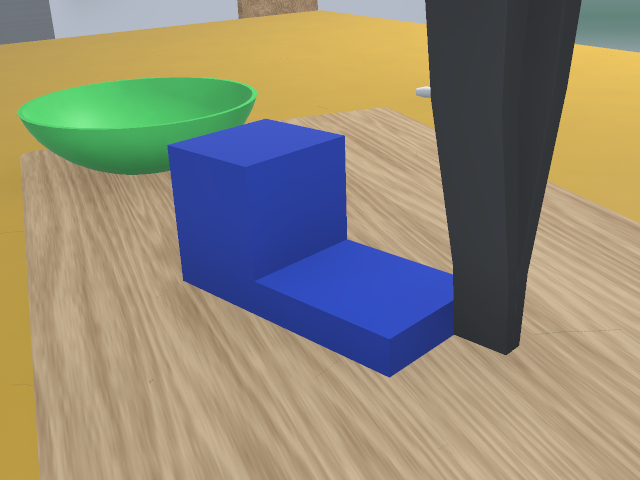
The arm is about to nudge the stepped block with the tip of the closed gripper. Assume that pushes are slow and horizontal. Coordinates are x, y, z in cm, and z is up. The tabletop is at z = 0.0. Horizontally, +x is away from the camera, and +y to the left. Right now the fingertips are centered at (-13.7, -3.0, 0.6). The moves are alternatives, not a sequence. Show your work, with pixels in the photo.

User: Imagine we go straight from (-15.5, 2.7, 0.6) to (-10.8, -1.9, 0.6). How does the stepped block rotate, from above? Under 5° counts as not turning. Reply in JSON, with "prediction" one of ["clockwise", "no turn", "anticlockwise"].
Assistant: Center of mass: (286, 231)
Path: (320, 374) to (440, 301)
Looking along the push, its line passes 6.4 cm right of the center of mass.
Pushing on the right turns it counterclockwise.
Answer: {"prediction": "anticlockwise"}

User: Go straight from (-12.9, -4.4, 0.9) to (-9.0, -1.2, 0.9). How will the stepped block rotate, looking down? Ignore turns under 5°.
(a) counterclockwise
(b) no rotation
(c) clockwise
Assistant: Center of mass: (286, 231)
Path: (521, 320) to (416, 275)
Looking along the push, its line passes 3.1 cm right of the center of mass.
Pushing on the right turns it counterclockwise.
Answer: a

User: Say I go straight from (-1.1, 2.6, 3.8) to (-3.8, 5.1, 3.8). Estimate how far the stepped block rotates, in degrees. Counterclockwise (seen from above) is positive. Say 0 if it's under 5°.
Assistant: Center of mass: (286, 231)
Path: (319, 151) to (263, 170)
Looking along the push, its line passes 3.5 cm right of the center of mass.
Pushing on the right turns it counterclockwise.
Answer: 8

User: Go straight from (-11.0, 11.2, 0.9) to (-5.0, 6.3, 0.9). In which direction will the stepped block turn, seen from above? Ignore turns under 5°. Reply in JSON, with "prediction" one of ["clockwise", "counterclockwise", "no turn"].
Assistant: Center of mass: (286, 231)
Path: (95, 309) to (239, 243)
Looking along the push, its line passes 3.5 cm left of the center of mass.
Pushing on the left turns it clockwise.
Answer: {"prediction": "clockwise"}

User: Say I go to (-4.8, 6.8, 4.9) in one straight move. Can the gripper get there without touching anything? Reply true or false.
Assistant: Path of the gripper's tip: (485, 339) to (222, 154)
Height above the table: 0.6 cm to 4.9 cm
After 0.6 cm, a finger hits the stepped block at (440, 307).
Answer: false

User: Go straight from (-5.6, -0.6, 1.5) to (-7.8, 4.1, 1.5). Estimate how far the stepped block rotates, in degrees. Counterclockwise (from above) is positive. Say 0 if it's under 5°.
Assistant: Center of mass: (286, 231)
Path: (394, 229) to (285, 253)
Looking along the push, its line passes 0.1 cm left of the center of mass.
That leaves almost no lever to turn it.
Answer: 0
